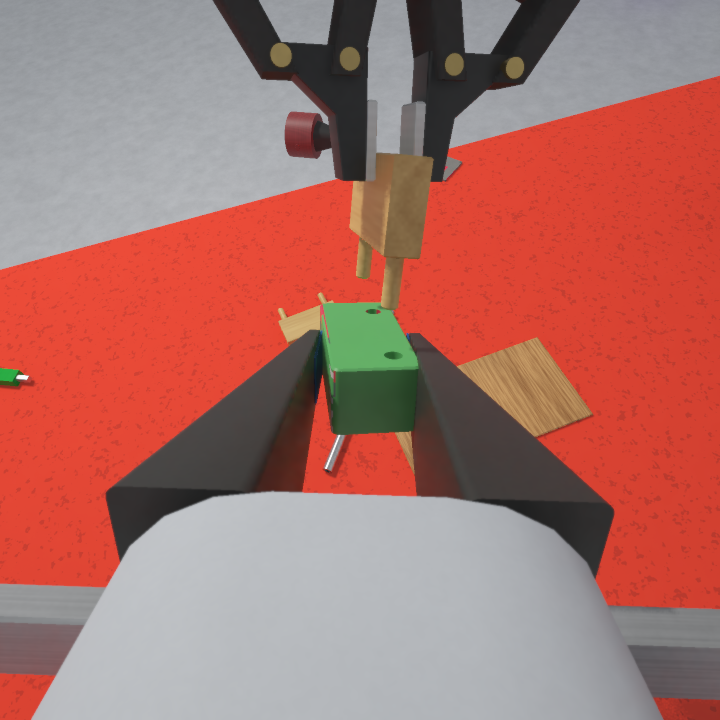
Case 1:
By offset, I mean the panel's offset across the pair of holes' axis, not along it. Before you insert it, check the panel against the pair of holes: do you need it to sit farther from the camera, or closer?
Closer
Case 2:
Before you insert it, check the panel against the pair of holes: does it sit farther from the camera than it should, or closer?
Farther
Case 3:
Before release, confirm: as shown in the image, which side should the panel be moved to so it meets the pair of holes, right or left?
Right
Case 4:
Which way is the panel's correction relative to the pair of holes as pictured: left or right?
Right
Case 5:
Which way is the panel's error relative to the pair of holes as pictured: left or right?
Left
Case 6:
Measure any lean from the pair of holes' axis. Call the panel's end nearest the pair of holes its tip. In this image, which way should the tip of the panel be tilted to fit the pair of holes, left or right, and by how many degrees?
Right, 4 degrees
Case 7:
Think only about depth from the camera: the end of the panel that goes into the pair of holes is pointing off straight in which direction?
Toward the camera
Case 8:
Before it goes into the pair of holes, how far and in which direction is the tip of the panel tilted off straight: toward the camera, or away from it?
3° toward the camera
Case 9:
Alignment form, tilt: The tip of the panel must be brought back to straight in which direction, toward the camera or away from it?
The tip must be brought back 3° away from the camera.
